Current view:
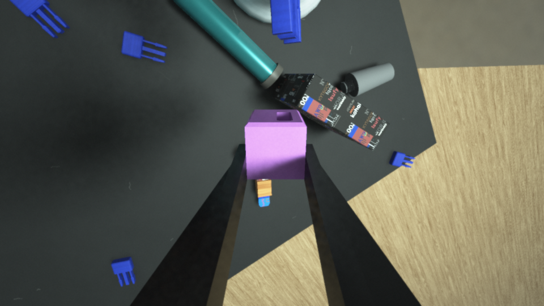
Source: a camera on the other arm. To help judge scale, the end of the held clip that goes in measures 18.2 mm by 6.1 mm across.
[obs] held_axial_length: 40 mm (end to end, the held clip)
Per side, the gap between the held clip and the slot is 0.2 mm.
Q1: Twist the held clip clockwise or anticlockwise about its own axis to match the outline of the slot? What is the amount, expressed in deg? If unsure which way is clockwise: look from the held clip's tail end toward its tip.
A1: anticlockwise, 15.4°
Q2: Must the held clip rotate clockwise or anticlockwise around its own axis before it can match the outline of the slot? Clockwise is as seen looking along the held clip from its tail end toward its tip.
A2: anticlockwise
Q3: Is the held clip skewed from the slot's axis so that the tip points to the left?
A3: no
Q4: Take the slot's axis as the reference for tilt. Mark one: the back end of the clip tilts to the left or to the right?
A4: left
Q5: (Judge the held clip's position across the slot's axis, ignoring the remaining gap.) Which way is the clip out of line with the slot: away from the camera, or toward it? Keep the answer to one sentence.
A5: It is out of line toward the camera.
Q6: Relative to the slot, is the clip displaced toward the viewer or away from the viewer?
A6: Toward the viewer
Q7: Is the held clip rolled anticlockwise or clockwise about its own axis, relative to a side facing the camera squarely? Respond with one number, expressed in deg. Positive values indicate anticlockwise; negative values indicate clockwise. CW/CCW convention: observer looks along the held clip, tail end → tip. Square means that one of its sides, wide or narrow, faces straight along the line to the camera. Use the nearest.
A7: -12.2
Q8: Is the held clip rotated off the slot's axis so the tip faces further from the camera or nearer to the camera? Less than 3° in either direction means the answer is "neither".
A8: nearer
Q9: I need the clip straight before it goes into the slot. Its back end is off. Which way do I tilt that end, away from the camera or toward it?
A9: Toward the camera.
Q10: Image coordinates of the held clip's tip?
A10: [287, 38]
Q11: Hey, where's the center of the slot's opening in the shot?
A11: [284, 116]
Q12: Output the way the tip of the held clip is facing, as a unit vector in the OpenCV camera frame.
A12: [0.05, 0.97, 0.23]
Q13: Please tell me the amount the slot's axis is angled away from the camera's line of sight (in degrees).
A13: 78.7°
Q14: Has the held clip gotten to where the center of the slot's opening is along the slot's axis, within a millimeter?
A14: no
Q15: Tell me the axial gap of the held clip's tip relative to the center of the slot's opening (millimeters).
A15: 29.2 mm
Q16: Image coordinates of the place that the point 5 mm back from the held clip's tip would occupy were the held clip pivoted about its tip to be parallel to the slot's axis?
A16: [288, 21]
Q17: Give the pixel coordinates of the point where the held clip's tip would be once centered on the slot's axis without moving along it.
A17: [285, 43]
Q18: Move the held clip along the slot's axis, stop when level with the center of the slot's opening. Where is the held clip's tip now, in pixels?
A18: [286, 125]
